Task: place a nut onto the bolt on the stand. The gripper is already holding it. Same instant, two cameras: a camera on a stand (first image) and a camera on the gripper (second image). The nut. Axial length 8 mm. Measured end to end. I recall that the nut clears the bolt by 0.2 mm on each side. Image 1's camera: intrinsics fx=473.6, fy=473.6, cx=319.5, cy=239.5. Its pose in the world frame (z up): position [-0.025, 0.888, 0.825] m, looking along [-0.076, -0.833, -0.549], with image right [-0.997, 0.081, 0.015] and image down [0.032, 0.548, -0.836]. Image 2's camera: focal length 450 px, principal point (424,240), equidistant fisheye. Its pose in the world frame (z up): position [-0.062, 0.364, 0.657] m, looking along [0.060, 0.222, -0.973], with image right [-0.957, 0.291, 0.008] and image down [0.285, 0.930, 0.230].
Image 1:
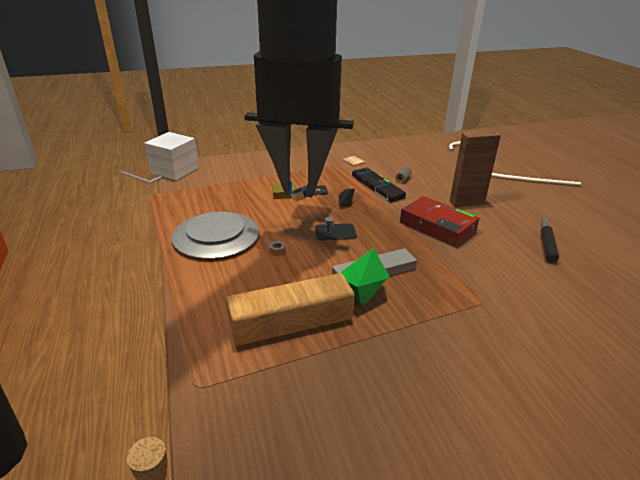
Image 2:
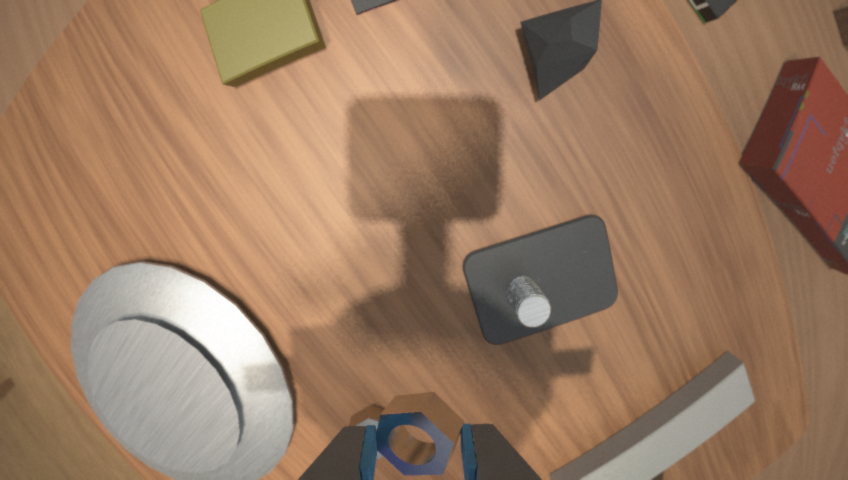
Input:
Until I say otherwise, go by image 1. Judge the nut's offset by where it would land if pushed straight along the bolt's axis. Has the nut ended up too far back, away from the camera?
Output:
No
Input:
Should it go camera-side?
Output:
No.
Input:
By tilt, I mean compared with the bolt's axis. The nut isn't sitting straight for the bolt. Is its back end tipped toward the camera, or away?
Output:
Away
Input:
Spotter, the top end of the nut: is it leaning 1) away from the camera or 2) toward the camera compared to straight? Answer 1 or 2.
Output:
1
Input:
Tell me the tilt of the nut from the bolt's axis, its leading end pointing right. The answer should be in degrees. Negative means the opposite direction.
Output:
18.8
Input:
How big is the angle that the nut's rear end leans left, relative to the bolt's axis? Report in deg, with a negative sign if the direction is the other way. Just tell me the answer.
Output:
18.8
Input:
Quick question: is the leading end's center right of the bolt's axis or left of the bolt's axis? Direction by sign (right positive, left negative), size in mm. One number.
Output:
-32.7
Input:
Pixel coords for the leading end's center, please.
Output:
(300,197)
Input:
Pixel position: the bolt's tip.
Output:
(329,218)
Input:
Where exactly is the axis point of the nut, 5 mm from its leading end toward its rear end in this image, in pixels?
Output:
(299,193)
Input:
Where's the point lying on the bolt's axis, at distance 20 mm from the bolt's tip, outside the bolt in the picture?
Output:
(329,203)
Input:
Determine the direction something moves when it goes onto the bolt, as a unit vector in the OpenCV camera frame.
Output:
[-0.02, 0.84, 0.55]
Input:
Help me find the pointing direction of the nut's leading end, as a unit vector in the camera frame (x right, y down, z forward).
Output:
[0.31, 0.85, 0.44]
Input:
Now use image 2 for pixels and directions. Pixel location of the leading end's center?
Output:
(425,423)
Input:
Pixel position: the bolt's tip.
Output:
(534,311)
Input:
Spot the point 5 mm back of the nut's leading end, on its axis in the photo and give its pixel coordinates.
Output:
(417,436)
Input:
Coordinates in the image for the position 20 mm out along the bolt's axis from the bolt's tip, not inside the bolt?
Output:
(554,343)
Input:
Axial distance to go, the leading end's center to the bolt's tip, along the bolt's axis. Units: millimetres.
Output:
31.1 mm
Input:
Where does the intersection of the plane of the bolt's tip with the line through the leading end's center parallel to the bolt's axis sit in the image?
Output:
(424,358)
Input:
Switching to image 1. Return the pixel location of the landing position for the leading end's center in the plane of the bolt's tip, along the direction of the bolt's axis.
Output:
(300,221)
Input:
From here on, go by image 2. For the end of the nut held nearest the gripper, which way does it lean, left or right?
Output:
left
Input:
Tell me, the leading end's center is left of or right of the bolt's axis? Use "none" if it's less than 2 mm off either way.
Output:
left
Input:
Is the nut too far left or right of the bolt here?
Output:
left
